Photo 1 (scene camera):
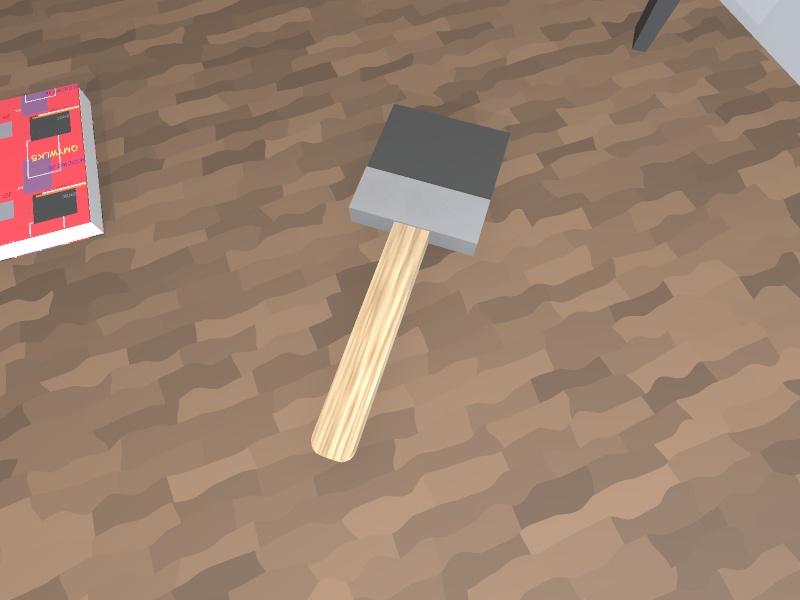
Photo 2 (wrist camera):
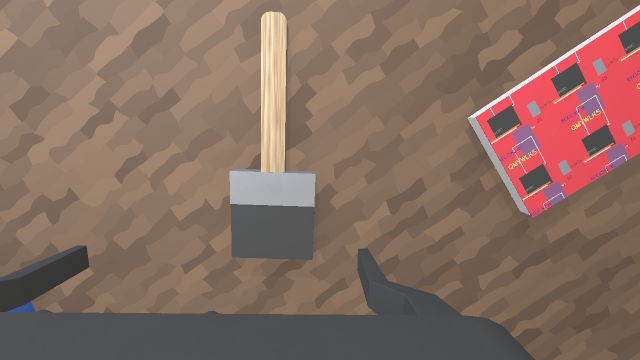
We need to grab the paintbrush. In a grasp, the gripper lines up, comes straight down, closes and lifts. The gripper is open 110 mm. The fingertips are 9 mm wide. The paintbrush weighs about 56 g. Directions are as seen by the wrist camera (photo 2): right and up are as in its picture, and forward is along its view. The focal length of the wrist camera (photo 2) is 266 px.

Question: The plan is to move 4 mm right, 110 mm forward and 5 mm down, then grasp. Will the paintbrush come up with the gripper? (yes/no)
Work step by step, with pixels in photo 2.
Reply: Open fingertips: [210, 224] and [344, 225]
Their height above the table: 5 mm
Way in: clear.
The fingers overlap it by 7 mm from their tips.
Width at the pads: 65 mm
Once gripped, the pads press on it head-on.
Weight: about 56 g
Center of mass: [274, 176], 41 mm horizontally from the middle of where it's gripped
The pads can hold that.
Answer: yes
